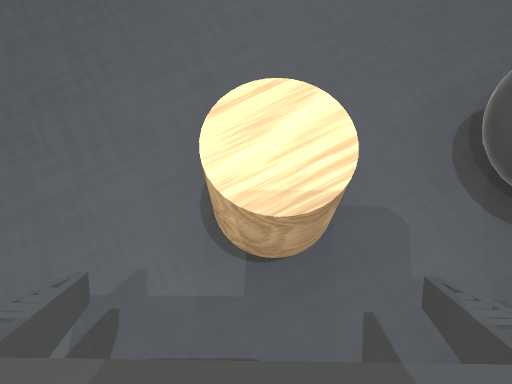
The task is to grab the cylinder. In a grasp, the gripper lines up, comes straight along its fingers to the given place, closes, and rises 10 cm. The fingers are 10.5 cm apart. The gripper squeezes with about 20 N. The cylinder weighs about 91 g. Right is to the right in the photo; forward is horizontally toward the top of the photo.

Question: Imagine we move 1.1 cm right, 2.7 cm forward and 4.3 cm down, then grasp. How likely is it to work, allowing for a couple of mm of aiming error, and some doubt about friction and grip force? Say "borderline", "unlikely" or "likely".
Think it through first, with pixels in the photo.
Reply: Open fingertips: (159, 244) and (400, 247)
Their height above the table: 1.4 cm
Way in: clear.
The fingers overlap it by 1.1 cm from their tips.
They meet a corner or a slope.
That's too steep for friction to hold.
Answer: unlikely
